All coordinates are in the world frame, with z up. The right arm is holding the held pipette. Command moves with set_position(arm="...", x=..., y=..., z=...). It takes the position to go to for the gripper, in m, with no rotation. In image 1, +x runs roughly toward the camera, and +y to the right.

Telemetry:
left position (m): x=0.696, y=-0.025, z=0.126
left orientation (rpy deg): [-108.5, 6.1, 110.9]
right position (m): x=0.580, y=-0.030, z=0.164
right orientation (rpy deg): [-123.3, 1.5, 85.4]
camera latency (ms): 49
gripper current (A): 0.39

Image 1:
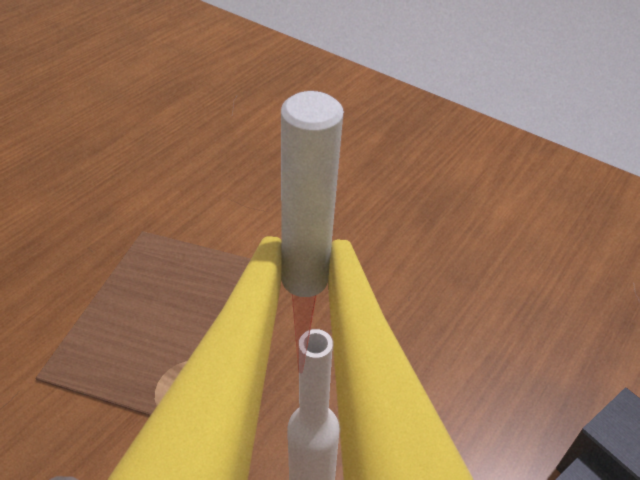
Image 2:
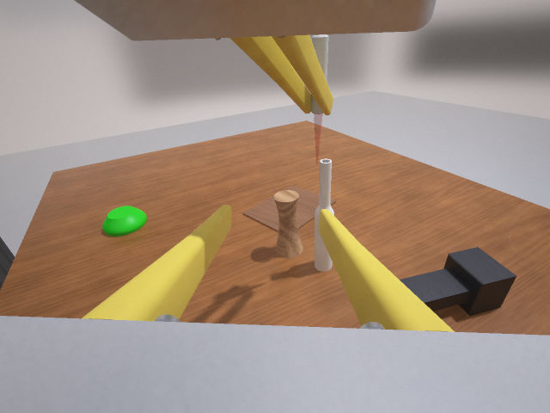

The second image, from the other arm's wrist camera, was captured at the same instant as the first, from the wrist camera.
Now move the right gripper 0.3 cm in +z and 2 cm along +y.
set_position(arm="right", x=0.580, y=-0.010, z=0.167)

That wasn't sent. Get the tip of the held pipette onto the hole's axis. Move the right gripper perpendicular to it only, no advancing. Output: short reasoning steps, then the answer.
Now at x=0.580, y=-0.030, z=0.164
Move by x=-0.012, y=0.006, z=0.000
x: 0.580 - 0.012 = 0.568
y: -0.030 + 0.006 = -0.024
z: 0.164 + 0.000 = 0.164
=> set_position(arm="right", x=0.568, y=-0.024, z=0.164)

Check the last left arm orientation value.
[-108.5, 6.1, 110.9]
